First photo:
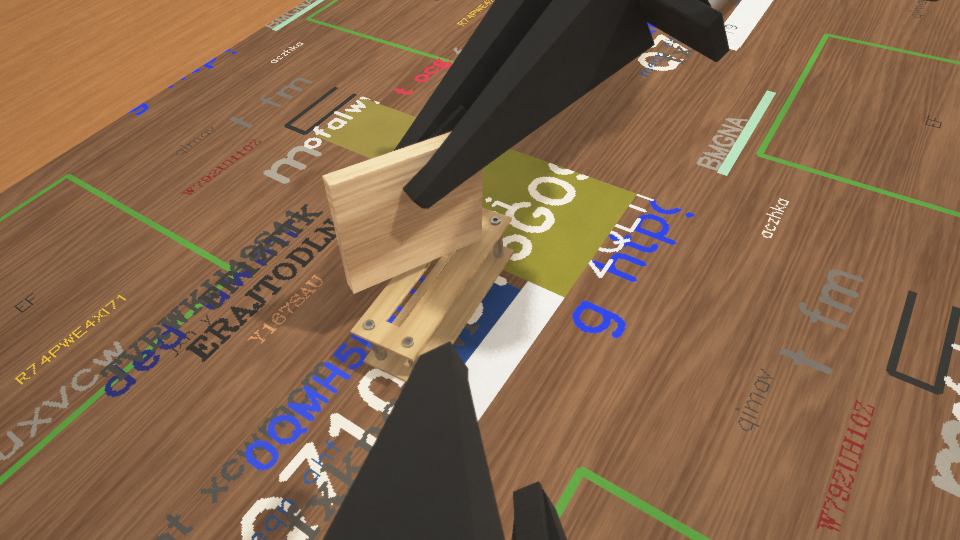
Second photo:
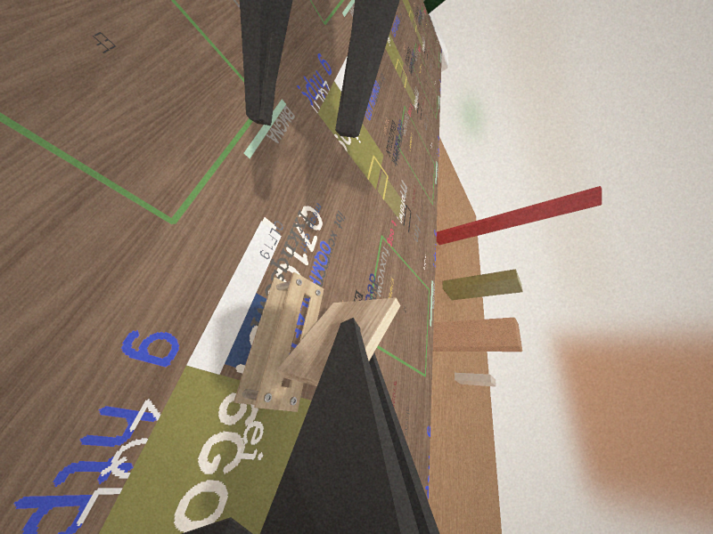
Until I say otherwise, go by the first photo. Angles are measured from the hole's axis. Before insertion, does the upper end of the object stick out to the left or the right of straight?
right

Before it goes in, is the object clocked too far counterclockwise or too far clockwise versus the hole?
clockwise

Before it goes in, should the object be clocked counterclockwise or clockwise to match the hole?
counterclockwise

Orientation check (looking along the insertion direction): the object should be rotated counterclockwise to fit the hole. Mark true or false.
True

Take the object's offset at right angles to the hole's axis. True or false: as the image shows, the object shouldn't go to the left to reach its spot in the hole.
True

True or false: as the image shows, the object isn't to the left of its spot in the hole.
False

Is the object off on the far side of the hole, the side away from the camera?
Yes
